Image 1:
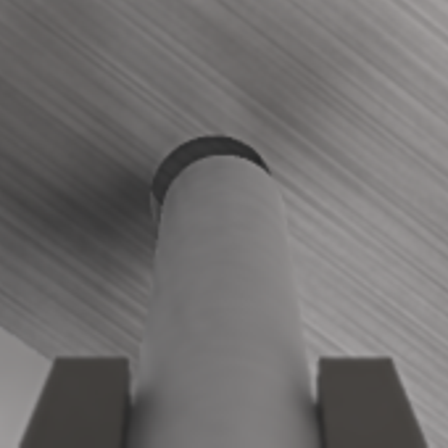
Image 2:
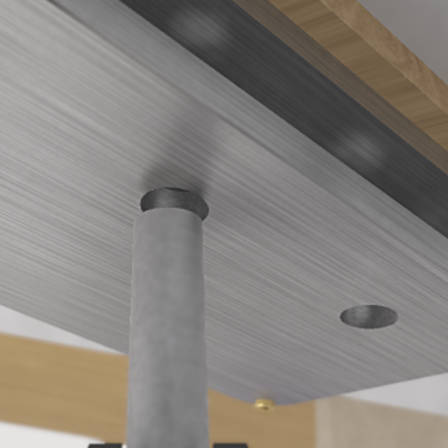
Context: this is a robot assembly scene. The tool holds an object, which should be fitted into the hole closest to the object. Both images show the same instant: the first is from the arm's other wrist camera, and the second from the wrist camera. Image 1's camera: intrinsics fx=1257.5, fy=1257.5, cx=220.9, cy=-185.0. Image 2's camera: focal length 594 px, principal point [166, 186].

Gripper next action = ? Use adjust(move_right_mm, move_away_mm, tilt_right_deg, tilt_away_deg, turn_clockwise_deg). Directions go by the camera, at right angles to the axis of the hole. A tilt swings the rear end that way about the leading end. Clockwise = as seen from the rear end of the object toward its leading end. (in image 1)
adjust(-0.5, -0.6, 5, 7, 0)
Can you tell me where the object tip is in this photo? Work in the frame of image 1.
[223, 216]
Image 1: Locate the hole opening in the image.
[212, 195]
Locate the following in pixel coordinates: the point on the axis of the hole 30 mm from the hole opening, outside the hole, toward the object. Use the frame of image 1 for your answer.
[264, 385]
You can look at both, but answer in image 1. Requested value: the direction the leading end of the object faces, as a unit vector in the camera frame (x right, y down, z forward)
[0.00, -0.01, 1.00]
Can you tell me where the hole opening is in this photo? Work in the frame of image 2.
[174, 208]
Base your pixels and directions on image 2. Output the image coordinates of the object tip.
[167, 224]
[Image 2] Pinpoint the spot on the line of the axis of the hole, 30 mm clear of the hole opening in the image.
[147, 404]
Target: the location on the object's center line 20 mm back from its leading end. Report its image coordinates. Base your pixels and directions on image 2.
[167, 357]
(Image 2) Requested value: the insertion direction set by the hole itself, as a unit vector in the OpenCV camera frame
[0.12, -0.80, 0.59]
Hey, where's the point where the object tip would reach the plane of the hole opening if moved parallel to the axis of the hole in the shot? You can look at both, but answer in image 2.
[170, 206]
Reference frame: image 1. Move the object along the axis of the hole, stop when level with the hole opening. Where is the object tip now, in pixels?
[219, 200]
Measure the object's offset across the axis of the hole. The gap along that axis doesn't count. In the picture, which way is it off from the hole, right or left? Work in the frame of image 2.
left
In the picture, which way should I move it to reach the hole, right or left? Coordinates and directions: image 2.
right
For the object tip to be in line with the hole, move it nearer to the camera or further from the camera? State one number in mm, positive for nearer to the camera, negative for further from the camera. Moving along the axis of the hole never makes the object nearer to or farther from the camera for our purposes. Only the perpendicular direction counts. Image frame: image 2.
-0.4
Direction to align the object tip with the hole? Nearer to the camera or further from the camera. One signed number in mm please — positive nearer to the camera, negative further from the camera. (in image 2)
-0.4
